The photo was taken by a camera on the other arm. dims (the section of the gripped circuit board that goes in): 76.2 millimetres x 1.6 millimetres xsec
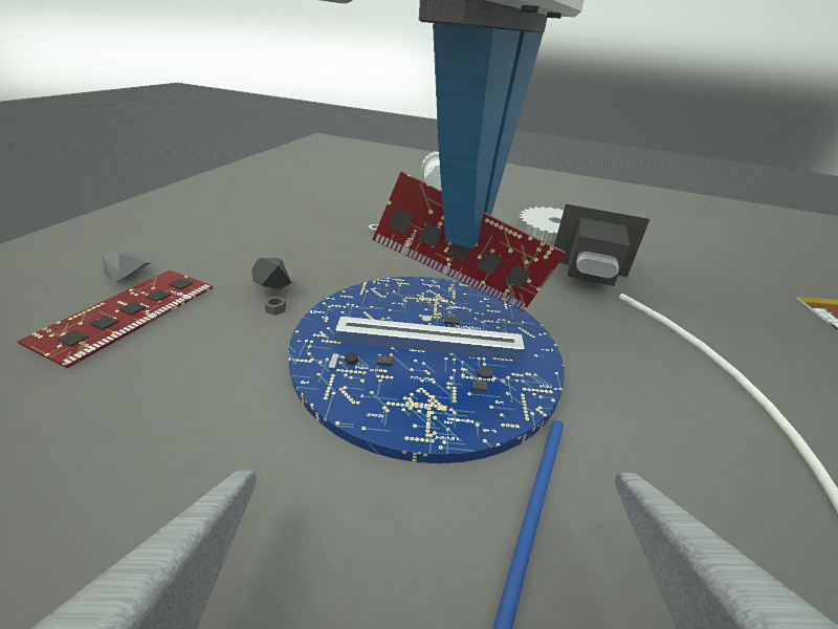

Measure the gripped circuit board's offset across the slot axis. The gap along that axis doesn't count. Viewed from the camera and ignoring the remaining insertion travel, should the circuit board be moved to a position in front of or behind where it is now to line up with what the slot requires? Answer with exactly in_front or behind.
in_front
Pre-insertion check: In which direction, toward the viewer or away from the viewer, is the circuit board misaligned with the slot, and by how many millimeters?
Away from the viewer, 12.0 mm
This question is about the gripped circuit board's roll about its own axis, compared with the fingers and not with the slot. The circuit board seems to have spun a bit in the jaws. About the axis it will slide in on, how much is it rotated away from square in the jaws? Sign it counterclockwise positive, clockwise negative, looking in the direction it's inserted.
17°
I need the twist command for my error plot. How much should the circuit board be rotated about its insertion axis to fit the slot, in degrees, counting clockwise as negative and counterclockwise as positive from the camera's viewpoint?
4°
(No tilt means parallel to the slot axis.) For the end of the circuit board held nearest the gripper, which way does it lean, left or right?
right
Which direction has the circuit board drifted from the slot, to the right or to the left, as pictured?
It has drifted to the right.
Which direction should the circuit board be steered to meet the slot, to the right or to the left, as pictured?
It should be steered to the left.
